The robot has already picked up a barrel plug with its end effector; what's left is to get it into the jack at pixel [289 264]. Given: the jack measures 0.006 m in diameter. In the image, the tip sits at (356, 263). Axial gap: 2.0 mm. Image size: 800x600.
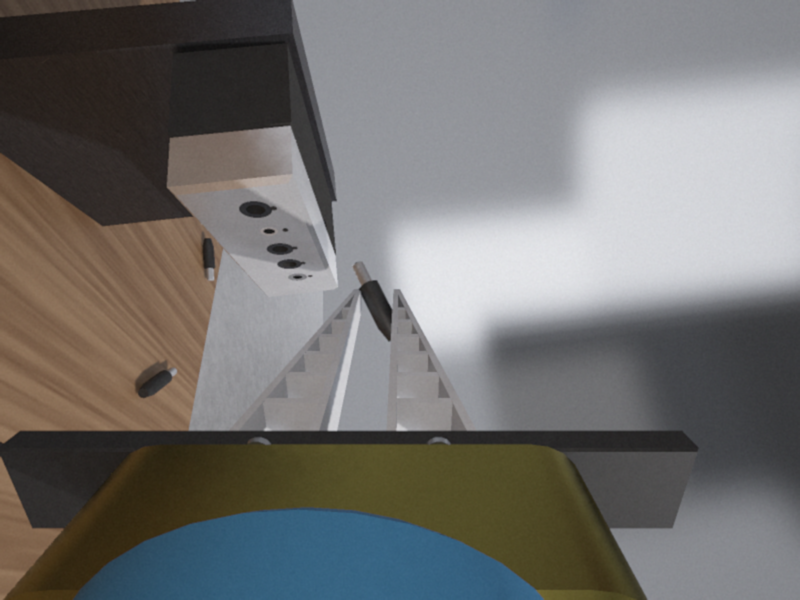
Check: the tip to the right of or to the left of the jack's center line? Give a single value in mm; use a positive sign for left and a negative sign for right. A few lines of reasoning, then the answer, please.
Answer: Tip at (356, 263), jack at (289, 264)
Gap along the axis ≈ 2.0 mm
Pushed straight in, it lands at (356, 259)
Its miss has a component of 67.1 px right
Scale that way ≈ 2.36 px/mm
Offset = 67.1 / 2.36 = 28.4 mm
Final answer: -28.4

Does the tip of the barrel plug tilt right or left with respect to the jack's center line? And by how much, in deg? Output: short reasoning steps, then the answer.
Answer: Tip at (356, 263)
30 mm back along its center line: (387, 324)
If it were straight, that would be at (363, 330)
The difference has a component of 24.9 px right
At about 2.41 px/mm, that's 24.9 / 2.41 = 10.3 mm
Its back end leans asin(10.3 / 30) = 20° that way, so its tip points left
Final answer: Left, 20°
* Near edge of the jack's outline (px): (288, 261)
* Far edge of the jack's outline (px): (290, 267)
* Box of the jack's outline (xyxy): [282, 261, 296, 267]
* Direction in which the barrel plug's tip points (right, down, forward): [-0.45, -0.87, 0.21]
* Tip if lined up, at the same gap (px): (289, 268)
